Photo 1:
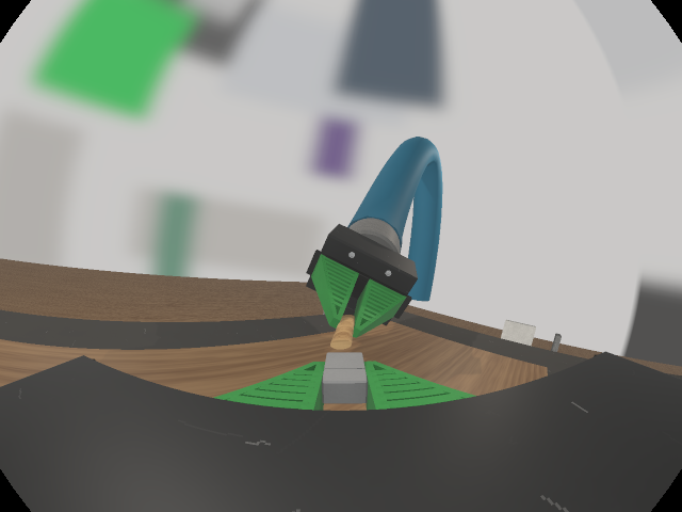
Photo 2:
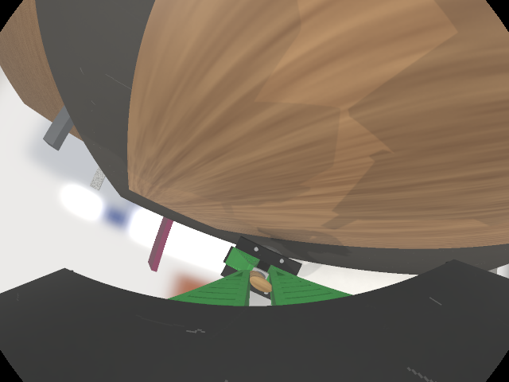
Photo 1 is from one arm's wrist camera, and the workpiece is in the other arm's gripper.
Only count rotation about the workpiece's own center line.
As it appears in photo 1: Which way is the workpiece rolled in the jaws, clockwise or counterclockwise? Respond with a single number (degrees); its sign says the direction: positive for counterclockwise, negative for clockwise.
+32
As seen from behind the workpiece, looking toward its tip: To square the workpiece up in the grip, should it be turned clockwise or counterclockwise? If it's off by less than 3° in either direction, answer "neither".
Counterclockwise
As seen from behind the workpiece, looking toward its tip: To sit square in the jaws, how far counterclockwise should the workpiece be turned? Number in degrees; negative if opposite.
+32
